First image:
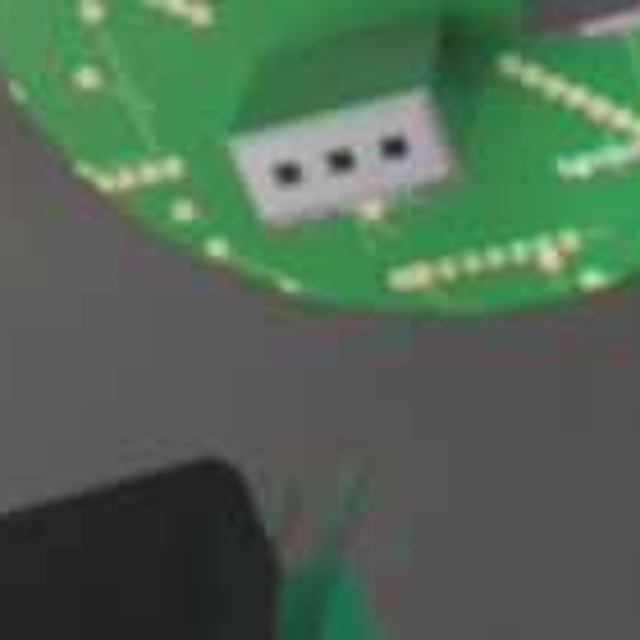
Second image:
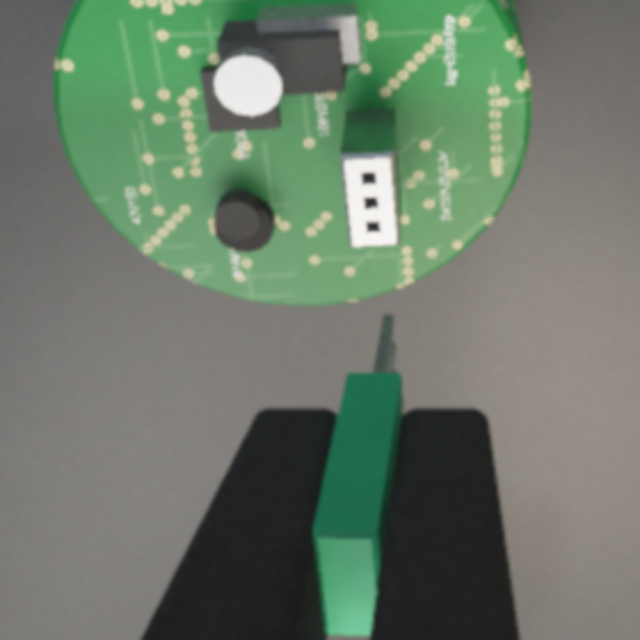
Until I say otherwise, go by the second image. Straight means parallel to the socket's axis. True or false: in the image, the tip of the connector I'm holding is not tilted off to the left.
True
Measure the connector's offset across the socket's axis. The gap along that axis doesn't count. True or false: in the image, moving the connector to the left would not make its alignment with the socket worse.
True
